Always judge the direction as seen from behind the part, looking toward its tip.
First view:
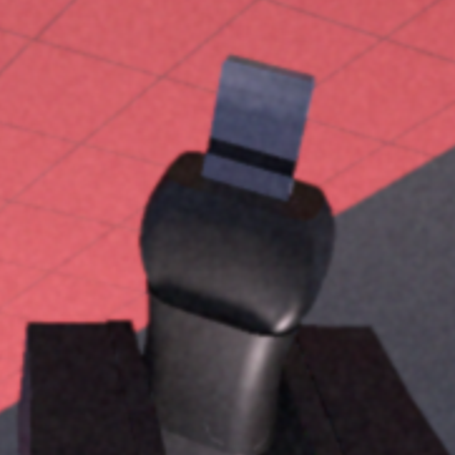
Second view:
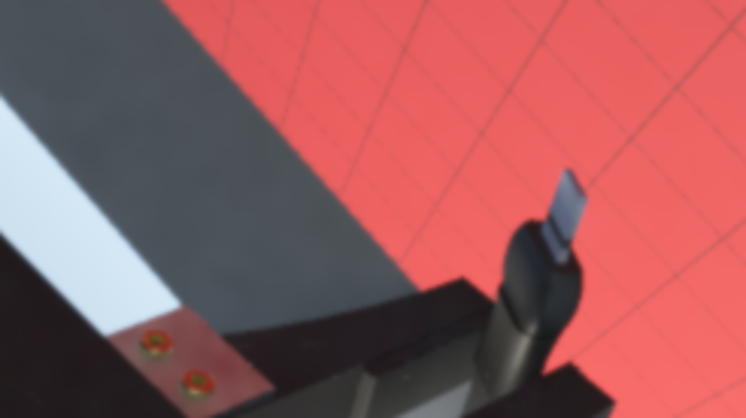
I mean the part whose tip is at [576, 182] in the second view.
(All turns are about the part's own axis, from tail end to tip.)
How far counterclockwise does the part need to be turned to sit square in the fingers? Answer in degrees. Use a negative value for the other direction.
-29
